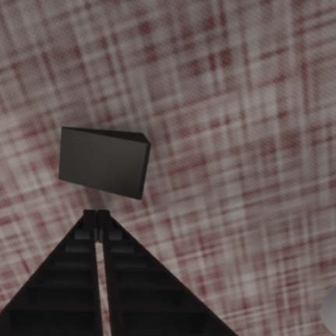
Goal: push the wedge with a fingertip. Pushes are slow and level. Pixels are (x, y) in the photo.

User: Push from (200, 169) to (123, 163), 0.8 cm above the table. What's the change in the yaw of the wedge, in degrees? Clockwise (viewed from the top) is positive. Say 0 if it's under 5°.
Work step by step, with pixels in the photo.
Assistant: In the photo, it goes mostly left.
The center of mass is at (110, 161).
The push's line passes through the center of mass.
Pushing left, through the center of mass, slides it with almost no turn.
Answer: 0
